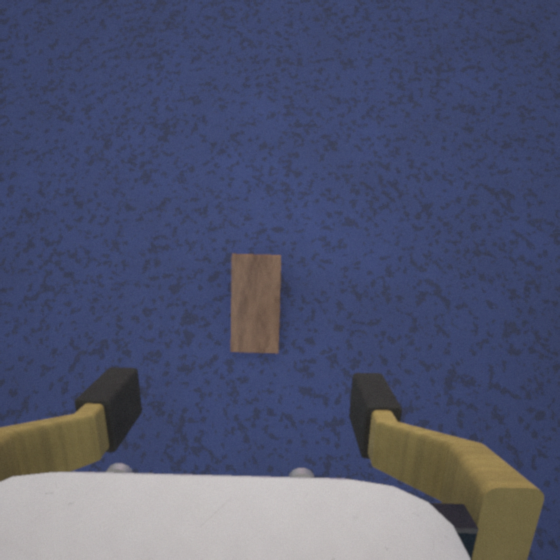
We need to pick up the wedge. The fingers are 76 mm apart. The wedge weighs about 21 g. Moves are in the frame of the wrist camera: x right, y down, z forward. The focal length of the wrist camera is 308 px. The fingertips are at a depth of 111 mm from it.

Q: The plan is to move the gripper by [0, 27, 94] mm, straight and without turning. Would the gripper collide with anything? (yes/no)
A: no
